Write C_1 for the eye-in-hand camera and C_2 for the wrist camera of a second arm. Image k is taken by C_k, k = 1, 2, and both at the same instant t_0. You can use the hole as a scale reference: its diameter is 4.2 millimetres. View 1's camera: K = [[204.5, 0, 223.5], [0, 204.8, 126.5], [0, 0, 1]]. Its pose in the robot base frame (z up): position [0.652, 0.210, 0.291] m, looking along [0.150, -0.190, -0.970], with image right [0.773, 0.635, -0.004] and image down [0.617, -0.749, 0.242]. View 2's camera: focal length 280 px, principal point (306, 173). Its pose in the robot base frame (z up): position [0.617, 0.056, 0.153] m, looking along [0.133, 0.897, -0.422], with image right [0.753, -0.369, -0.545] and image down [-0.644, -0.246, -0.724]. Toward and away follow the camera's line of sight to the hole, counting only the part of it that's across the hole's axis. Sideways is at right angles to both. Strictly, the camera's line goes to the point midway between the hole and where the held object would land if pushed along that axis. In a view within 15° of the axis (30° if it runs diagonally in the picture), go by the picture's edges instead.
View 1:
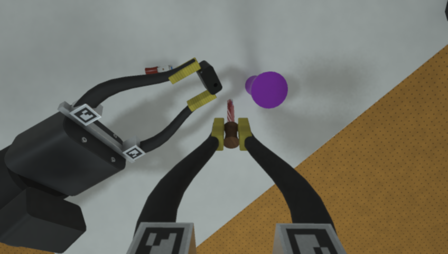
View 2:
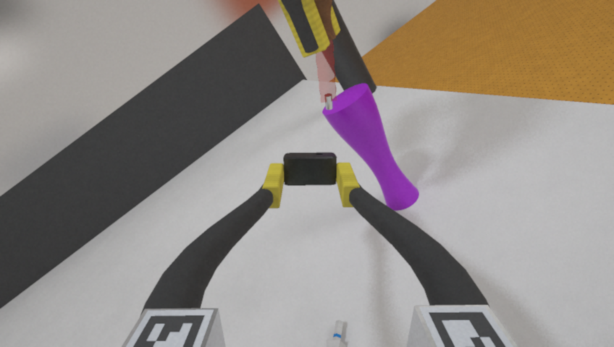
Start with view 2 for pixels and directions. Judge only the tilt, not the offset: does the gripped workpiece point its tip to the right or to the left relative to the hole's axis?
Right
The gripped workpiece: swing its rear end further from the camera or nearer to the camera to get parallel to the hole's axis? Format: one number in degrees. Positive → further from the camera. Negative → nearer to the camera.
+27
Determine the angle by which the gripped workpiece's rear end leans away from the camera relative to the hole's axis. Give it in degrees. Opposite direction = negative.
-27
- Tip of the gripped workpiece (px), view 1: (230, 100)
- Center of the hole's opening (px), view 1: (215, 85)
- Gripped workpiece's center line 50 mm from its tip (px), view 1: (231, 140)
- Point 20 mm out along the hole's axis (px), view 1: (224, 94)
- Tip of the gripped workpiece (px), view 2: (329, 108)
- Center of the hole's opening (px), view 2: (319, 153)
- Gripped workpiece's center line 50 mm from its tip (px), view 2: (319, 3)
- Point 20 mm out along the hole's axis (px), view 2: (319, 118)
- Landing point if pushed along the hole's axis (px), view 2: (328, 153)
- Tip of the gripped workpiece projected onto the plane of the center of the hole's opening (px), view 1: (218, 88)
